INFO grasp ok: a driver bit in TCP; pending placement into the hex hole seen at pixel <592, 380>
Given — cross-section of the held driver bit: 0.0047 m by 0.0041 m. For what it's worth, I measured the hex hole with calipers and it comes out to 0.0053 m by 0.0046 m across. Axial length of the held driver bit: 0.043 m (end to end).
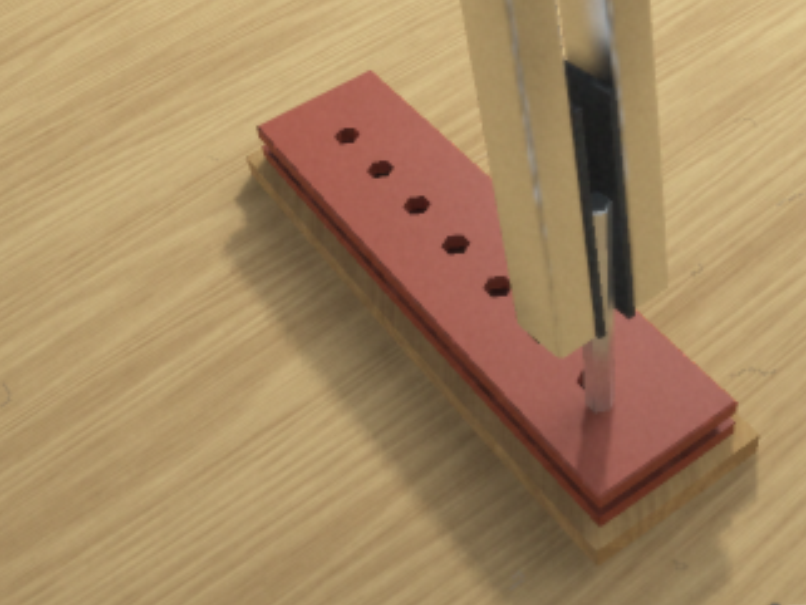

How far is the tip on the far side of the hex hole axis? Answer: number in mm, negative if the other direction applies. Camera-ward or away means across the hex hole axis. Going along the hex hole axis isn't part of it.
-4.4
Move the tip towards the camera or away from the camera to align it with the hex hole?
Away
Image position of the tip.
[600, 402]
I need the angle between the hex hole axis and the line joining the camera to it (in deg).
37°
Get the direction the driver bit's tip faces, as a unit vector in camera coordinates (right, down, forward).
[0.08, 0.69, 0.72]
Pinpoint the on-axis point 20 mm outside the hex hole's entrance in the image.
[589, 296]
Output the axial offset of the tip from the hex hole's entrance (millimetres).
0.2 mm
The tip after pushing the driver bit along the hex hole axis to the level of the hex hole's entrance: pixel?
[600, 402]
